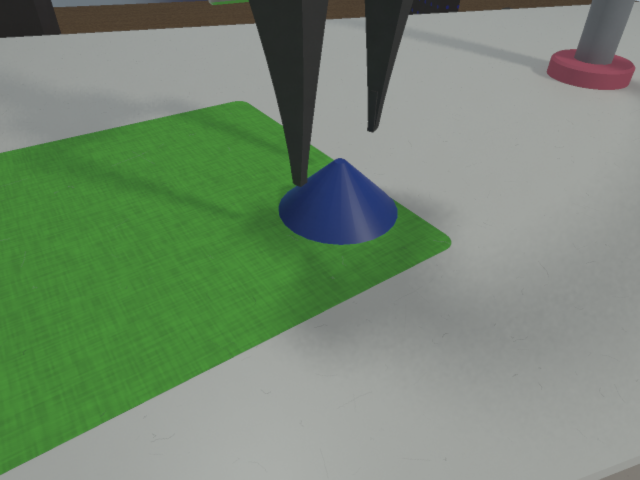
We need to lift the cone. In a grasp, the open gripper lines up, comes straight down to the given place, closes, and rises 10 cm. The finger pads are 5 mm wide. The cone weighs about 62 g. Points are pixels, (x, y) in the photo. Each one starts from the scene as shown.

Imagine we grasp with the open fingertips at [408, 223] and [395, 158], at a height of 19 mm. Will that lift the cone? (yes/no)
no

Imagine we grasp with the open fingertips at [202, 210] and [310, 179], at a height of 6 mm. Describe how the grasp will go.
A finger hits the cone on the way in.
